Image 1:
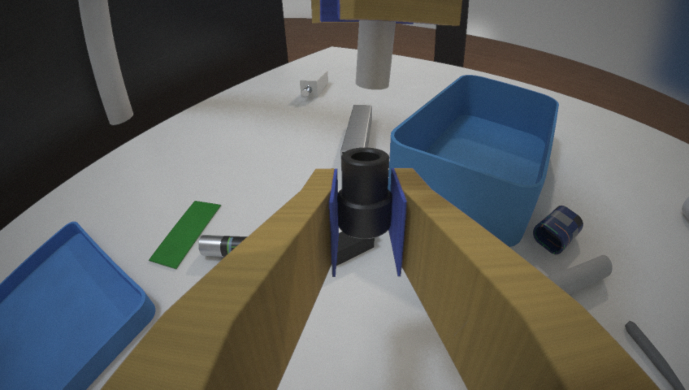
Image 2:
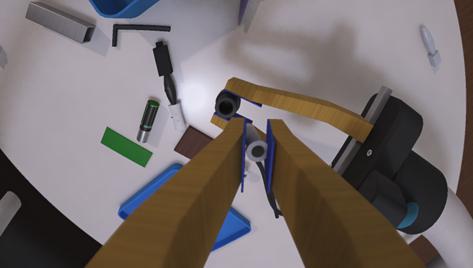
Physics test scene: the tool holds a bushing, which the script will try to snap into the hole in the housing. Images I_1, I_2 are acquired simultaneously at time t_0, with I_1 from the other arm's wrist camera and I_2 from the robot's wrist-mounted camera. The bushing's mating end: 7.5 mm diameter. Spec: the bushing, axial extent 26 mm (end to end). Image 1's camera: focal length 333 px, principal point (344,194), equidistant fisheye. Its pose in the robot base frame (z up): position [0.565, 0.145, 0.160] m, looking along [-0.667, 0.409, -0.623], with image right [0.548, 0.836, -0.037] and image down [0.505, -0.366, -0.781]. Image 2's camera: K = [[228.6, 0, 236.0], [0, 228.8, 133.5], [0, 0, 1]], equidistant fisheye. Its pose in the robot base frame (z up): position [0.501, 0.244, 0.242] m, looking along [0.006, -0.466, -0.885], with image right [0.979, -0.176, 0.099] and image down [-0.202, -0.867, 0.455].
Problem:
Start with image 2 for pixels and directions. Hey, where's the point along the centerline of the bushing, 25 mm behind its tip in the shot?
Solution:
(257,151)

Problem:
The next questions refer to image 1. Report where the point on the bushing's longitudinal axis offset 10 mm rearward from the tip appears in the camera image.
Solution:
(375,40)

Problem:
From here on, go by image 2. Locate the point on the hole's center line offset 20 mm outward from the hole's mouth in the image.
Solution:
(221,118)

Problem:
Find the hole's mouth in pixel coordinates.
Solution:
(225,108)

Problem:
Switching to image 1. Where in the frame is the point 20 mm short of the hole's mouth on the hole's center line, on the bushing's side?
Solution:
(365,86)

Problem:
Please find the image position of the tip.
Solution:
(372,84)

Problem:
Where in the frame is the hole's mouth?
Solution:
(365,155)

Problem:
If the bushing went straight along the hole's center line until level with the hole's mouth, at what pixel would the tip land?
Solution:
(370,177)

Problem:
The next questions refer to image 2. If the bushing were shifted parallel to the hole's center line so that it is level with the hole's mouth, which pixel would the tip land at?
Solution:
(248,116)

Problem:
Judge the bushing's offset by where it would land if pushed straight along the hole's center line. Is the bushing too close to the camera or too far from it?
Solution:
Too far

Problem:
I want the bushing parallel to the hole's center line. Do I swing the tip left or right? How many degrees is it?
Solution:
right, 10.4°

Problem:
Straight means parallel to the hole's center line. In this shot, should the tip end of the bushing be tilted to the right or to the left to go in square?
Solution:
It should be tilted to the right.

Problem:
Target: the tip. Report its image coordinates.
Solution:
(248,129)

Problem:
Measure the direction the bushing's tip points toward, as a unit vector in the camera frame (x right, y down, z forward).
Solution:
[-0.12, -0.38, 0.92]

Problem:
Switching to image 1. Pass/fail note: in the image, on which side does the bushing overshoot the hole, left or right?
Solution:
Right

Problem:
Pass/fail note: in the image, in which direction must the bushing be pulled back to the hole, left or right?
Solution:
Left
